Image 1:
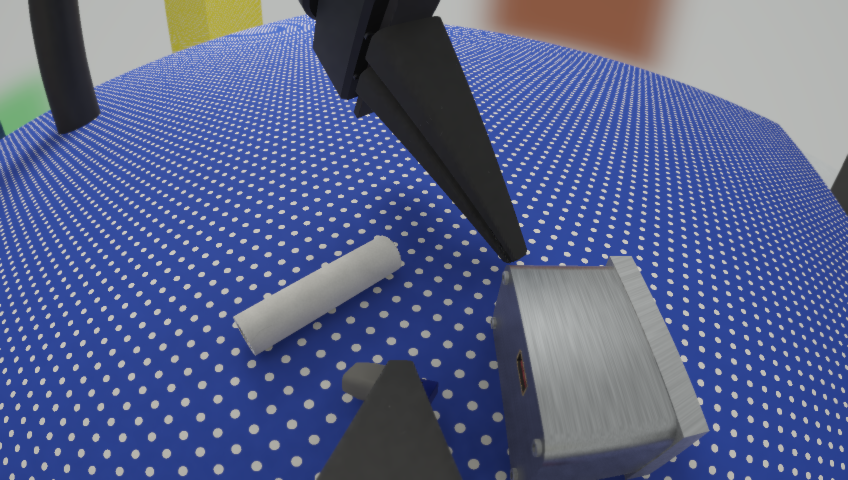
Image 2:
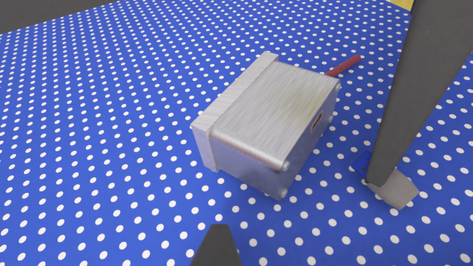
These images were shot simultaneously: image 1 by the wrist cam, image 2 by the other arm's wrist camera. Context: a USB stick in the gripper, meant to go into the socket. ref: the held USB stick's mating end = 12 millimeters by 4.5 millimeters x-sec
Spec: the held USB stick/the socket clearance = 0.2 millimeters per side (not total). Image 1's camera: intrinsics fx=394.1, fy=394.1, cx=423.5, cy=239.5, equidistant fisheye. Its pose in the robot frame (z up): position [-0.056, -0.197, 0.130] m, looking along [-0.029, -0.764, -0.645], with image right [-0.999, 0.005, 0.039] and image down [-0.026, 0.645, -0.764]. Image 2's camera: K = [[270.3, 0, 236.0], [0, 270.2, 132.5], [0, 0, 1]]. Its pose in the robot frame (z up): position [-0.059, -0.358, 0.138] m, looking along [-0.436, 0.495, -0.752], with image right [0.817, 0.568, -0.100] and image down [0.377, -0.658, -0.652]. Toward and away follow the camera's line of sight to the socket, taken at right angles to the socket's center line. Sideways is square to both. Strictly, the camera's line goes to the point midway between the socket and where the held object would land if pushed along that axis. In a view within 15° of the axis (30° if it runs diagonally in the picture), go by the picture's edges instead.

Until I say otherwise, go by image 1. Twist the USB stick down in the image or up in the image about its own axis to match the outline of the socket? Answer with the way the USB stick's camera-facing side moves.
down
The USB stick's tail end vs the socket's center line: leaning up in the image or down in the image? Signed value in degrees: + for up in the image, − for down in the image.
+11
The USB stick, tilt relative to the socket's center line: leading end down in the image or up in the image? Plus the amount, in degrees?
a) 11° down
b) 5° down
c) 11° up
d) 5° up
a
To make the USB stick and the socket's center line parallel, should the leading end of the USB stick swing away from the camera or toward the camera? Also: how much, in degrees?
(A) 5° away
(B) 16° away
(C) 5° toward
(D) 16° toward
B
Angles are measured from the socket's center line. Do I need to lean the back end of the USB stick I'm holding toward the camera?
Yes.
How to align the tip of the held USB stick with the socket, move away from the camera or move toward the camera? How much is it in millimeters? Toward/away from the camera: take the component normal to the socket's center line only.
toward, 13.6 mm
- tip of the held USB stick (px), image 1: (433, 395)
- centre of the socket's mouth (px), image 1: (521, 372)
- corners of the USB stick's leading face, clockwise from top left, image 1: (438, 381), (437, 392), (427, 410), (428, 399)
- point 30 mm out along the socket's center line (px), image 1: (423, 373)
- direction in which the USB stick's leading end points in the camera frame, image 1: [0.95, 0.10, -0.29]
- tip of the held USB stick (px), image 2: (358, 158)
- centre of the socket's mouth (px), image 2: (316, 121)
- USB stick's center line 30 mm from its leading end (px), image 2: (408, 200)
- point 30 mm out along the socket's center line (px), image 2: (374, 143)
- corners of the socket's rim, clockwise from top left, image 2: (322, 110), (320, 117), (311, 131), (312, 125)
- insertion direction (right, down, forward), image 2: [-0.82, -0.38, 0.44]
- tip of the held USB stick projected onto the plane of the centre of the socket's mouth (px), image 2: (313, 139)
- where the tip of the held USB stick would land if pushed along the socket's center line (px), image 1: (510, 394)
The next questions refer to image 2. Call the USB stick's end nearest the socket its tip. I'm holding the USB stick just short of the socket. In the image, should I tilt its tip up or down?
Down
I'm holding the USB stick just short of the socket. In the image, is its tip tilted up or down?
Up
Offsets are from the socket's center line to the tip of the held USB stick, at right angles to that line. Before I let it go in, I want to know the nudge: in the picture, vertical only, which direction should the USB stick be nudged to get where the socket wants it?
Up
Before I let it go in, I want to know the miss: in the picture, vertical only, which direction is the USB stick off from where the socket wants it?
Down
